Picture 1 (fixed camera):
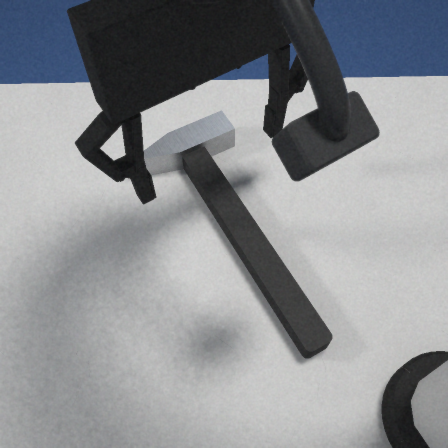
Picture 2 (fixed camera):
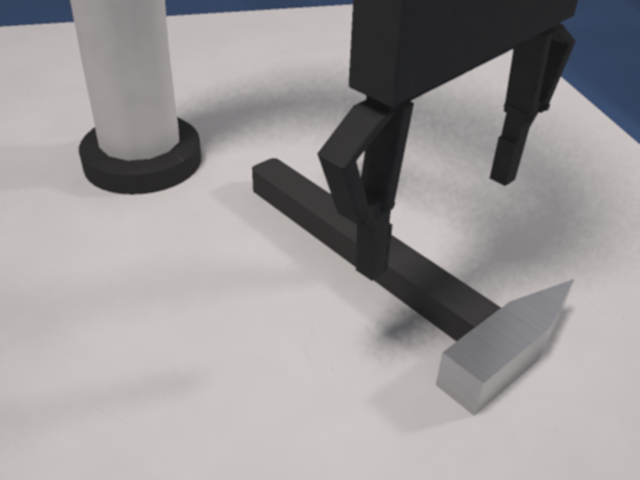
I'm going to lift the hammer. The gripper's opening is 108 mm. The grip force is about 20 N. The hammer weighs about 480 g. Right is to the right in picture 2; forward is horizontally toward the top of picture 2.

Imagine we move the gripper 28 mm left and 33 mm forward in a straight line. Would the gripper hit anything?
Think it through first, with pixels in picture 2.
Path of the gripper's tip: (442, 220) to (387, 185)
Height above the table: 59 mm to 59 mm
Nothing is in the way.
Answer: No.
